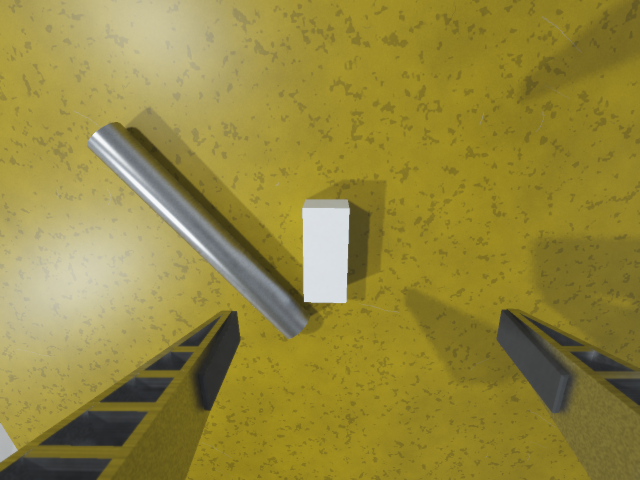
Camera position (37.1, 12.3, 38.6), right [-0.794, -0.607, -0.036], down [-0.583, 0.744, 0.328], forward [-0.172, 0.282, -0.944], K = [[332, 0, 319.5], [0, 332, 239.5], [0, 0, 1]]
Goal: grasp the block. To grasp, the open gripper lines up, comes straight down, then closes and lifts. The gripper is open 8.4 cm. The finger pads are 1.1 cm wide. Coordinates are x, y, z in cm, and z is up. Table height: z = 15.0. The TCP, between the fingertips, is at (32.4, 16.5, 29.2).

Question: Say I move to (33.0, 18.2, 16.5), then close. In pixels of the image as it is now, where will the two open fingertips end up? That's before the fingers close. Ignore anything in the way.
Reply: (267, 233) and (387, 231)

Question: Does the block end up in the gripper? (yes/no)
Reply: yes

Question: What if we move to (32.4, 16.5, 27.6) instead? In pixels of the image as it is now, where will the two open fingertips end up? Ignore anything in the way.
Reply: (250, 301) and (477, 299)

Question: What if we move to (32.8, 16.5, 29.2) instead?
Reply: (229, 319) and (489, 317)

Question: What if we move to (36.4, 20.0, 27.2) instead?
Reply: (120, 301) and (331, 299)
